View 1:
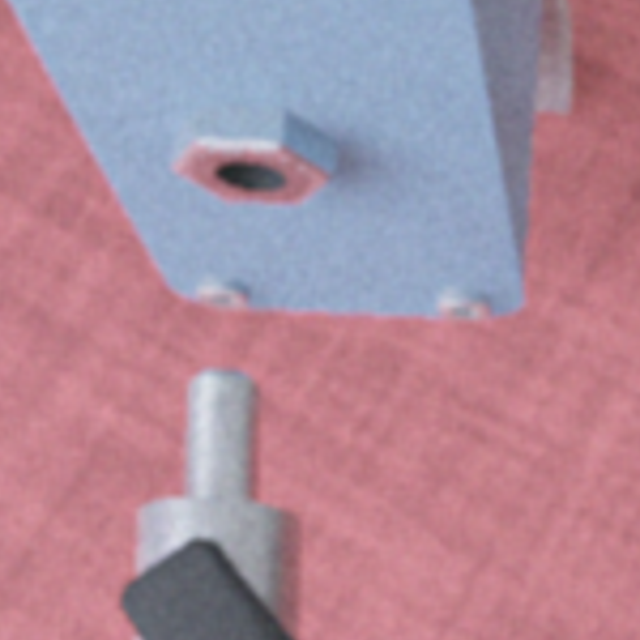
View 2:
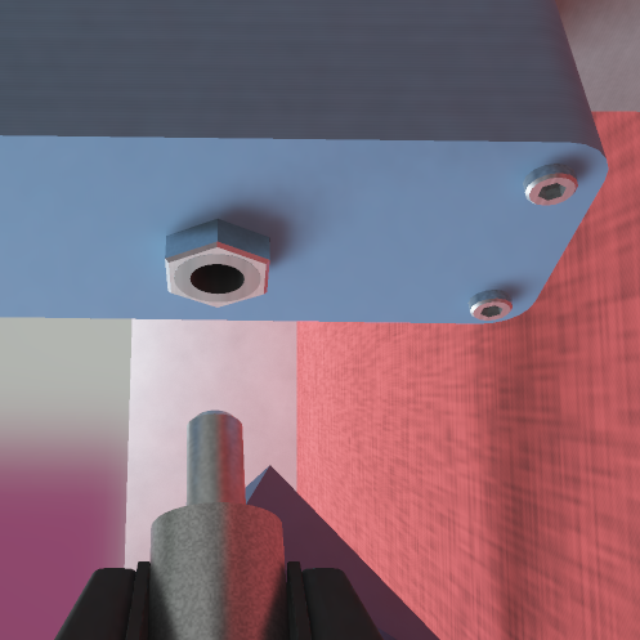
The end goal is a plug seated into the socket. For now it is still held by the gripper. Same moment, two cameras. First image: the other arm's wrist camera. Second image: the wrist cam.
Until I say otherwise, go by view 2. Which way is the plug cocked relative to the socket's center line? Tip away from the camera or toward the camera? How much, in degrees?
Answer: Away, 4 degrees

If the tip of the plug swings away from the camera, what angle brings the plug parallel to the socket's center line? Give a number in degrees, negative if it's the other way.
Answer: -4

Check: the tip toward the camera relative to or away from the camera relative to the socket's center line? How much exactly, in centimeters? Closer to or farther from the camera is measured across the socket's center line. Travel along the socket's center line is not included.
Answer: 0.00 cm

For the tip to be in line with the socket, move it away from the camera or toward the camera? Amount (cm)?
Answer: 0.00 cm

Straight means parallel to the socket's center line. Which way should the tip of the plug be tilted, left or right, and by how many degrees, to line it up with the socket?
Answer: Right, 2 degrees
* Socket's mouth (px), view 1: [251, 176]
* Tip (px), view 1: [226, 375]
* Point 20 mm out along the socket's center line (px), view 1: [221, 417]
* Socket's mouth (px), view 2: [217, 278]
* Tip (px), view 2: [214, 419]
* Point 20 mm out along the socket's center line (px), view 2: [213, 451]
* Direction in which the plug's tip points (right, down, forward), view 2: [-0.02, -0.78, 0.63]
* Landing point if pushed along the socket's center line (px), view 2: [217, 278]
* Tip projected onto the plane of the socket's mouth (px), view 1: [251, 176]
